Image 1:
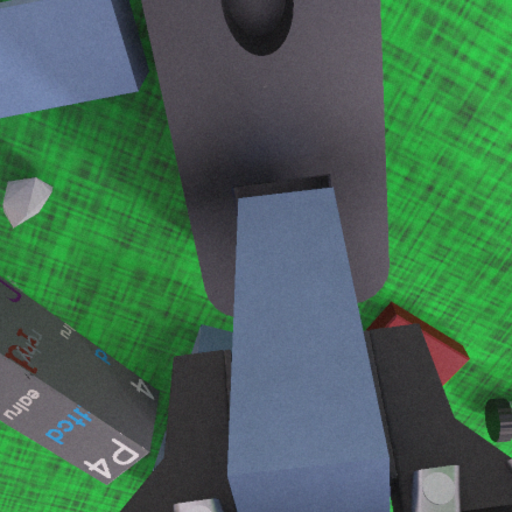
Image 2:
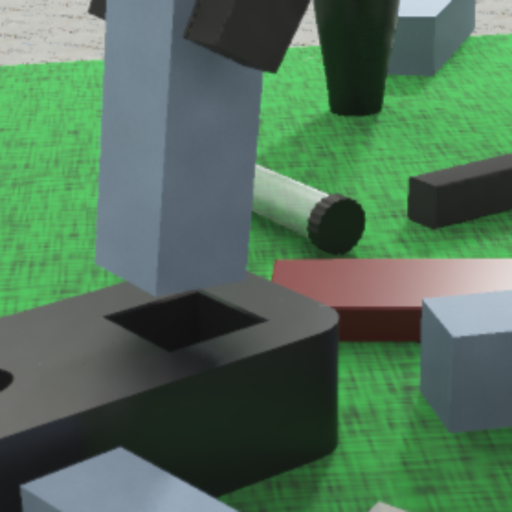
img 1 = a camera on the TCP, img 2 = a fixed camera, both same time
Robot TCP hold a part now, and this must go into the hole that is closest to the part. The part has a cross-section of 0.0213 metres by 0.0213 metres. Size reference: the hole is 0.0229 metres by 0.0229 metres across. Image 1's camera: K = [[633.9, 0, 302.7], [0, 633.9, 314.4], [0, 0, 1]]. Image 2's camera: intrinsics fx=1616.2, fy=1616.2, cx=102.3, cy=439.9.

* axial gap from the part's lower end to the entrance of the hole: 10 mm
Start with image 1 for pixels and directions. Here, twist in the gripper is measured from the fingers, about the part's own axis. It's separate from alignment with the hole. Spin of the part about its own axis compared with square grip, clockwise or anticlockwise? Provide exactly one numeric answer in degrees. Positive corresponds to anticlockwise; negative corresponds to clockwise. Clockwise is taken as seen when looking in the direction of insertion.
0
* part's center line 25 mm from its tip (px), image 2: [177, 146]
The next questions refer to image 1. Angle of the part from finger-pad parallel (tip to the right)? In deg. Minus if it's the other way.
2
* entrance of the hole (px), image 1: [286, 225]
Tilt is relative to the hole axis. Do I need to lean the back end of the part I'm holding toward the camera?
Yes.
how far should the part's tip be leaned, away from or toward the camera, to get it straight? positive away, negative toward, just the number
+6°
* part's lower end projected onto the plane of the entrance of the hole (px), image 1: [288, 215]
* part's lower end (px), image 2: [169, 271]
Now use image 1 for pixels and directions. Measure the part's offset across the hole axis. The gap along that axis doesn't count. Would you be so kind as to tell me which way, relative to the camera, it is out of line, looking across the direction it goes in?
Toward the camera
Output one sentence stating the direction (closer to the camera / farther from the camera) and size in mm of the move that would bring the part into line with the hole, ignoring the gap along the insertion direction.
Move it 3 mm farther from the camera.
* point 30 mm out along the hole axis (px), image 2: [178, 173]
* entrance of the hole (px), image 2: [184, 318]
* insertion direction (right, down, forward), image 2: [0.06, 0.89, 0.44]
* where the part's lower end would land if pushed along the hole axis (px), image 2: [172, 320]
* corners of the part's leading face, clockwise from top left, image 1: [238, 198], [333, 187], [339, 265], [252, 275]
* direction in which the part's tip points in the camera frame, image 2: [-0.04, 0.91, 0.42]
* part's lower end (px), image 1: [290, 233]
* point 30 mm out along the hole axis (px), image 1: [295, 285]
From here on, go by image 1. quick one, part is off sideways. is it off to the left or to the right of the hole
to the right
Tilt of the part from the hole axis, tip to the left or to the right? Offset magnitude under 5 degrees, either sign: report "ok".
ok
